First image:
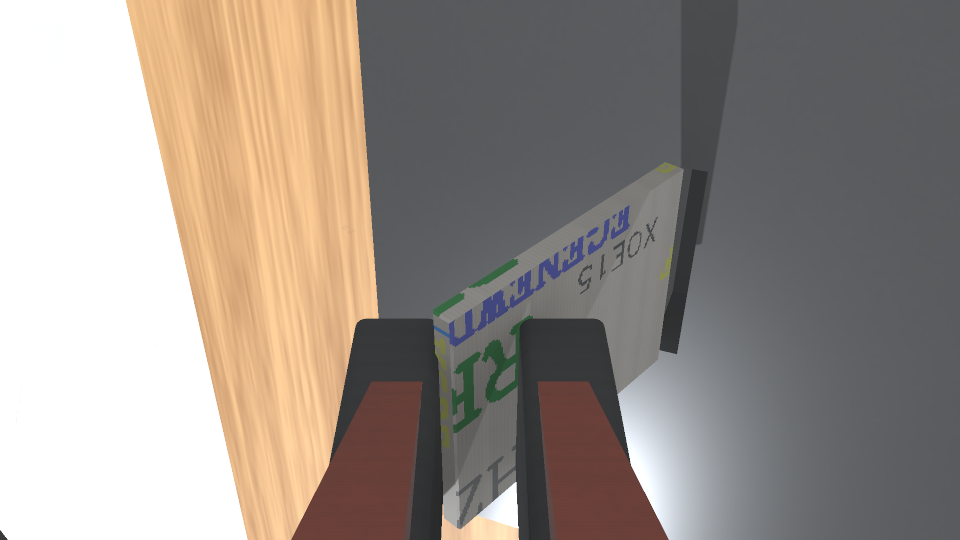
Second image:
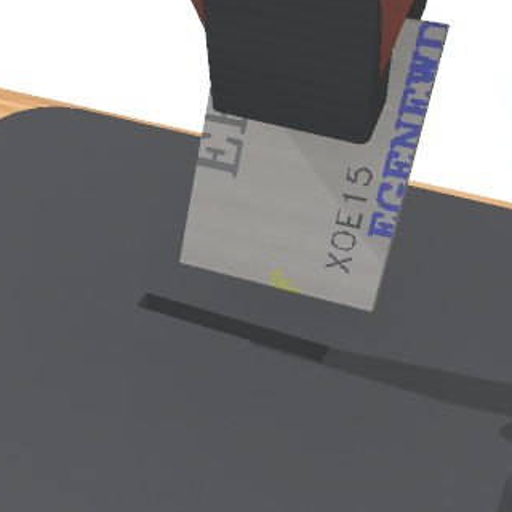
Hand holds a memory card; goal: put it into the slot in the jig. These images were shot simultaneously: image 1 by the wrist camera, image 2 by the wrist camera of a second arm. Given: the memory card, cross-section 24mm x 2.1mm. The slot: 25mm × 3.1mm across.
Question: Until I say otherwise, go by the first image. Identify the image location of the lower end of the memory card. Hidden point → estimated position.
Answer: (662, 266)
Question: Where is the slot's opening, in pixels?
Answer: (677, 266)
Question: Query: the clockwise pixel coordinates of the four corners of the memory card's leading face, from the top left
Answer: (666, 161), (684, 168), (659, 358), (643, 350)
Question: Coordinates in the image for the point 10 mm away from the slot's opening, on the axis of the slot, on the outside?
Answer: (659, 316)
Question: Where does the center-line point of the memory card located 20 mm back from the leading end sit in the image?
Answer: (539, 360)
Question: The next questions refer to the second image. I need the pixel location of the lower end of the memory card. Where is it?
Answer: (274, 285)
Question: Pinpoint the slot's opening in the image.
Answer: (230, 325)
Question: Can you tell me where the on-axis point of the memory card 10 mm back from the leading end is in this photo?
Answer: (291, 205)
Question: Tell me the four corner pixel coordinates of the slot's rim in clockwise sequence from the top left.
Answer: (146, 292), (329, 346), (321, 362), (136, 306)
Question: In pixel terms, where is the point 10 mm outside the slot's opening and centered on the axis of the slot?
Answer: (236, 264)
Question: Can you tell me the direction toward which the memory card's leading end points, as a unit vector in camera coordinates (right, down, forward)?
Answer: [-0.10, 0.89, 0.44]
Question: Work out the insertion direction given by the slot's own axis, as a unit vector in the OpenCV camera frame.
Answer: [0.06, 0.69, 0.72]
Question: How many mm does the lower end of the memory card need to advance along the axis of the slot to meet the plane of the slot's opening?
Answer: 7.8 mm
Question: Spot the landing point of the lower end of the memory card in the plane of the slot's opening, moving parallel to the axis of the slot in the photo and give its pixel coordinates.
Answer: (268, 332)
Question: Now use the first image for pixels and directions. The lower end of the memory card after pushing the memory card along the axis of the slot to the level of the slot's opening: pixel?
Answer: (676, 229)
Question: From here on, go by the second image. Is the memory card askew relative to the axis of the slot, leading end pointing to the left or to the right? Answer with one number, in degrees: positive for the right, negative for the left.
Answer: -5
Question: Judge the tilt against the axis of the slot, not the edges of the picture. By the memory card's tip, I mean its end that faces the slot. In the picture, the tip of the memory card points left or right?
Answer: left
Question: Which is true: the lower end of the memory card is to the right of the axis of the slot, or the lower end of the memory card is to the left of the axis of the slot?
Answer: right
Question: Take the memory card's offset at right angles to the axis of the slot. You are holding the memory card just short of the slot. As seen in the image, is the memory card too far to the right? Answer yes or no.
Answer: Yes
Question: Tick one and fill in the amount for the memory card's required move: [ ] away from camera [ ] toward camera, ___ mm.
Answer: Away from camera, 0.7 mm
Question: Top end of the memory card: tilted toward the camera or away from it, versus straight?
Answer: Away
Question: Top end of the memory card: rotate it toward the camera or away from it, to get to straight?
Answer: Toward
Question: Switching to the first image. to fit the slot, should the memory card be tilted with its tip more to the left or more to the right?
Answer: left
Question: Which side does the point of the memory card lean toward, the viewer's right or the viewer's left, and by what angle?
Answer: The viewer's right, 21°
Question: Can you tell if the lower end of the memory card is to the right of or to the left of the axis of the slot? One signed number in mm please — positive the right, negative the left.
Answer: -1.5
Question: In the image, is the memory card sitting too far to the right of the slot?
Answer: No
